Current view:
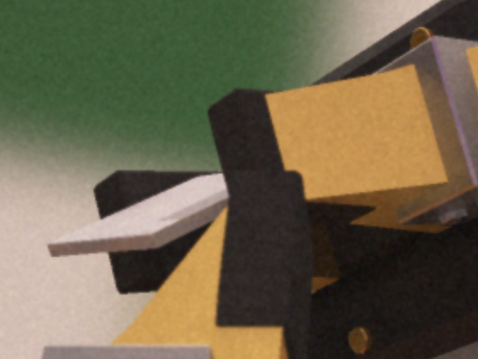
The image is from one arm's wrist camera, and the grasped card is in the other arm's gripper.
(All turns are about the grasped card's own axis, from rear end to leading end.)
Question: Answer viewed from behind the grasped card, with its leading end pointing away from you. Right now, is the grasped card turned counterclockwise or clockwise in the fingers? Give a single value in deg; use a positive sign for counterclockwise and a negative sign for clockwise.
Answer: +16
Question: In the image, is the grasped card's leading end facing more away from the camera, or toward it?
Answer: toward
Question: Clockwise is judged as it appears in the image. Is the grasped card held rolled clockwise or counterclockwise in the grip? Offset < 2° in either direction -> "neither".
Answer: clockwise
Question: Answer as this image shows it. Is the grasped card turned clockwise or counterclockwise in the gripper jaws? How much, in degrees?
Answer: clockwise, 16°
